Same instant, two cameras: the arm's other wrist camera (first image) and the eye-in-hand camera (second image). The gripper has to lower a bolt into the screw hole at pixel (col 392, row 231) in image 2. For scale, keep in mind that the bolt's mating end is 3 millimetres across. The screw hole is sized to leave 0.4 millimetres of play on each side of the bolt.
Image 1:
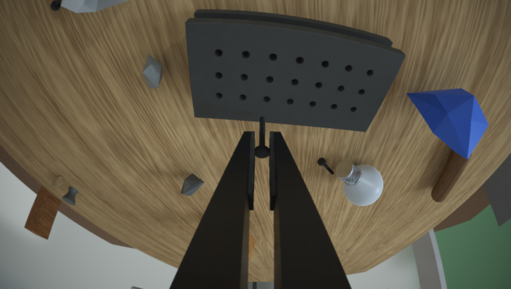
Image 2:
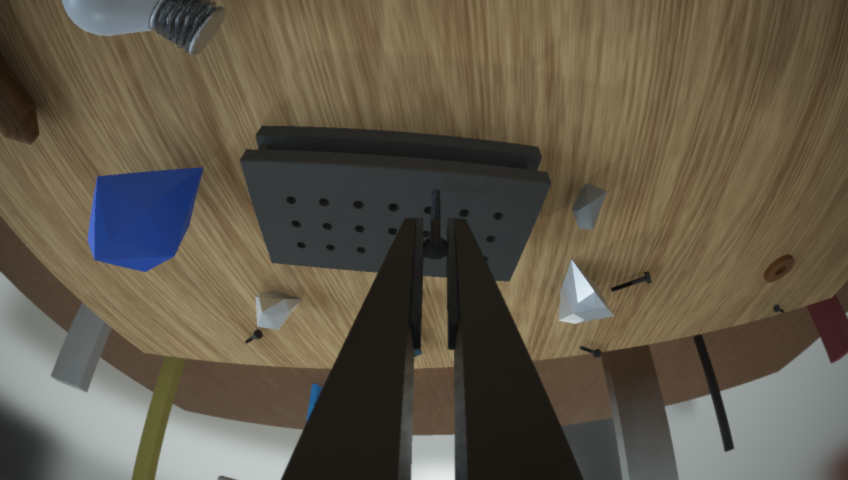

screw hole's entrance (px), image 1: (294,82)
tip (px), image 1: (262,118)
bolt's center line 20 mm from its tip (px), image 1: (262,146)
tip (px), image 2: (435,192)
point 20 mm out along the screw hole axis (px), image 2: (387,275)
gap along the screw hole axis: 2.8 mm
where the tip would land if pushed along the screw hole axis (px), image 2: (435,186)
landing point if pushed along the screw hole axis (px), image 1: (262,114)
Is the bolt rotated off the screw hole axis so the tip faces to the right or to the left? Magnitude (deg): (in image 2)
0°
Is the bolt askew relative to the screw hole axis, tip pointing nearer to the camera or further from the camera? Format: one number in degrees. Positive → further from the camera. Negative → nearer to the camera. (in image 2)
0
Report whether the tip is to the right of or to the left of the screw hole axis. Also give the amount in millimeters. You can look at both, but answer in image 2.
right, 13.8 mm
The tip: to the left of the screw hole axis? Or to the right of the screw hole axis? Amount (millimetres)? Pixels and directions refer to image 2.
right, 13.8 mm
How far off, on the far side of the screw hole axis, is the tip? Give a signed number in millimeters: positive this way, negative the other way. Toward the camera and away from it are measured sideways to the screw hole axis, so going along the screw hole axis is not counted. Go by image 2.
-23.0
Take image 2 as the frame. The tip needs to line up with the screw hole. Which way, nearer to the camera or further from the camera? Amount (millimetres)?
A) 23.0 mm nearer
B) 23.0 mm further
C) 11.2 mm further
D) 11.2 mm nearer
B
